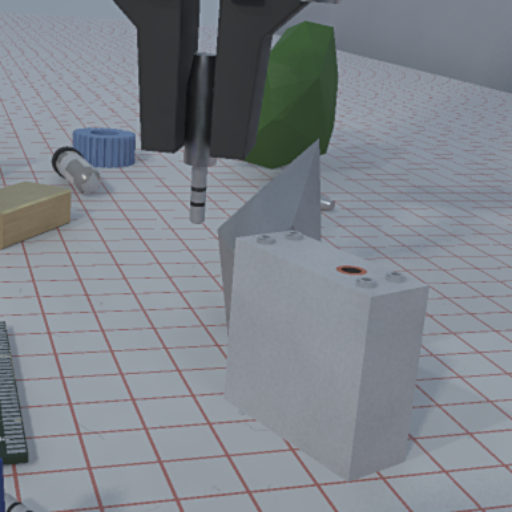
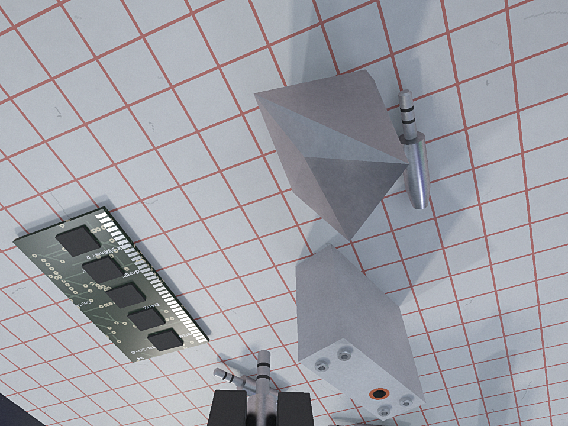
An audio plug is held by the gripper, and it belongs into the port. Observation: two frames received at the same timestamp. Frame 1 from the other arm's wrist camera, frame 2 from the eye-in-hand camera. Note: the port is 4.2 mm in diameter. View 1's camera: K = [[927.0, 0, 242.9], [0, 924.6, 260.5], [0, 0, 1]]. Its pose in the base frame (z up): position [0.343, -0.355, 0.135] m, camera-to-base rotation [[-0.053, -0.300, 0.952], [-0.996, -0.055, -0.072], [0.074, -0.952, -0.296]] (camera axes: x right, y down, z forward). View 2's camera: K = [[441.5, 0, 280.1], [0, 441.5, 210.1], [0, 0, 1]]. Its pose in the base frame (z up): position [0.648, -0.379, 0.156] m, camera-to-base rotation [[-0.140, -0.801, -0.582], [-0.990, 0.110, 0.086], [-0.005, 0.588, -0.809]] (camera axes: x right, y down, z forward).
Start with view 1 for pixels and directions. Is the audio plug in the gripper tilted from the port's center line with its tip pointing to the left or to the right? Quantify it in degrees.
0°
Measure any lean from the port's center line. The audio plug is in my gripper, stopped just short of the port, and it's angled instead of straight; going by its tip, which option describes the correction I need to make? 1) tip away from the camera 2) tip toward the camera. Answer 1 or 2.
2
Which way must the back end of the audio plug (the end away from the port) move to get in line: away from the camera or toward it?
Away from the camera
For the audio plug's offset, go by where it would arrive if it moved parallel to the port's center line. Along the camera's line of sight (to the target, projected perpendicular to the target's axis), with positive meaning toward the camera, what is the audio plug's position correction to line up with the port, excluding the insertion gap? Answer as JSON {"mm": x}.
{"mm": 23.1}
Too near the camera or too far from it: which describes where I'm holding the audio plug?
Too far from it.
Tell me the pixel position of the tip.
(196, 222)
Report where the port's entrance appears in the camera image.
(351, 270)
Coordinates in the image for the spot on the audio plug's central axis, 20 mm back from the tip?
(201, 136)
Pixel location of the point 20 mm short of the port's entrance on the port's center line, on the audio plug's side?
(362, 174)
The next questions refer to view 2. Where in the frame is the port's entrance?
(379, 394)
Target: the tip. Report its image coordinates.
(264, 352)
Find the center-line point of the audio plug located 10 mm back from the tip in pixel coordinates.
(262, 386)
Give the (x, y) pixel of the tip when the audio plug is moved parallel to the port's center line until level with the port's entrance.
(264, 348)
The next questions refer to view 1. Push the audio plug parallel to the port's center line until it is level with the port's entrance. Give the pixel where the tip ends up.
(196, 226)
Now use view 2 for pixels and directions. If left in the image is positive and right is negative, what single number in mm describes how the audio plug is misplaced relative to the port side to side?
+32.1 mm
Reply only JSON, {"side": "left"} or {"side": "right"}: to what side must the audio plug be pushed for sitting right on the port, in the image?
{"side": "right"}
